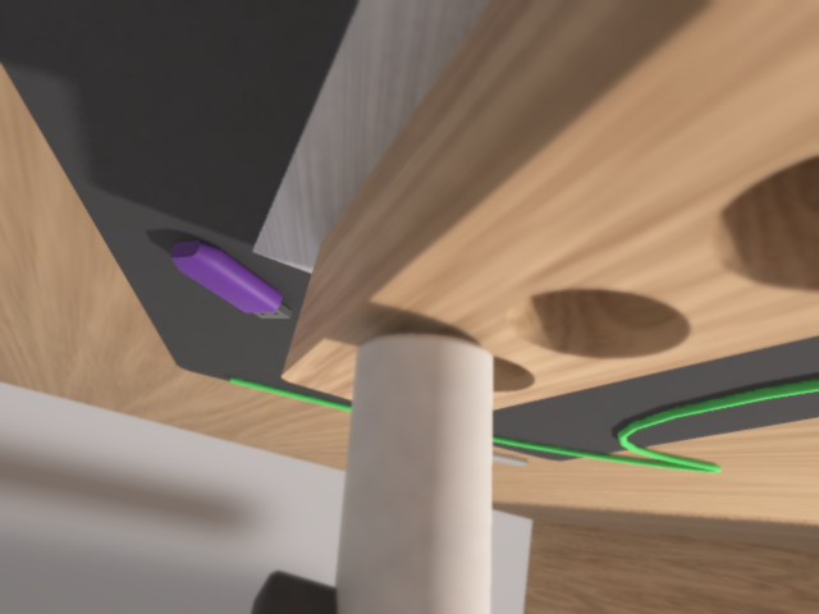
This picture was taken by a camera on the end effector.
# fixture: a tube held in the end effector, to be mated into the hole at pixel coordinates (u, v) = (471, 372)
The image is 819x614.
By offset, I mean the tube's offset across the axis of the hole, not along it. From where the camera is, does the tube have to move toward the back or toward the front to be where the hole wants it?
back
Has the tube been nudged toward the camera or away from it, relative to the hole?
Toward it
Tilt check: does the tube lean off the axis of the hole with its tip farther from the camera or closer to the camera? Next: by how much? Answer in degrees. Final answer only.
5 degrees closer
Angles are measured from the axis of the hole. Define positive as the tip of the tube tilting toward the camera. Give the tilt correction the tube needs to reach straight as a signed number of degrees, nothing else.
-5
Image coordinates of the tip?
(424, 351)
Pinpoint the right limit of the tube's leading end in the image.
(485, 354)
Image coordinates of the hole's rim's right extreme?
(534, 383)
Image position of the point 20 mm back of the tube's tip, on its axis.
(418, 473)
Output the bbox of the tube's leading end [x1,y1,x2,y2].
[364, 334, 485, 364]
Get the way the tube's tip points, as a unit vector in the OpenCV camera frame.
[0.06, -0.95, 0.32]
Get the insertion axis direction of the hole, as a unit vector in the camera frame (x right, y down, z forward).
[0.19, -0.90, 0.39]
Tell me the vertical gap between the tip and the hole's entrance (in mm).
1.7
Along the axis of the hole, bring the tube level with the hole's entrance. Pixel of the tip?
(426, 341)
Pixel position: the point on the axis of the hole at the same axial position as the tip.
(470, 381)
